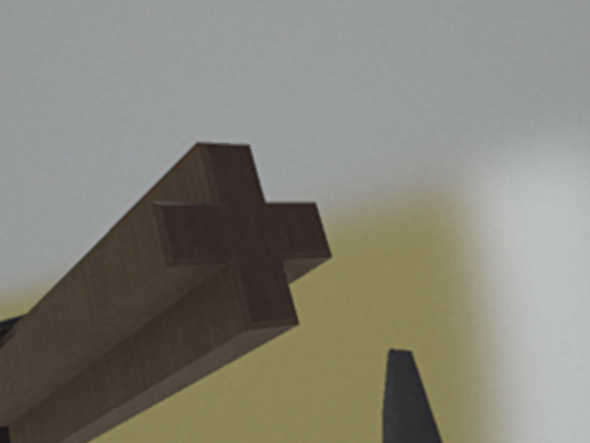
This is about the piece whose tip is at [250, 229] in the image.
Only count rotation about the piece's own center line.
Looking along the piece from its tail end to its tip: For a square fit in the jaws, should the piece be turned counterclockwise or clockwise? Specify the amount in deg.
12° clockwise
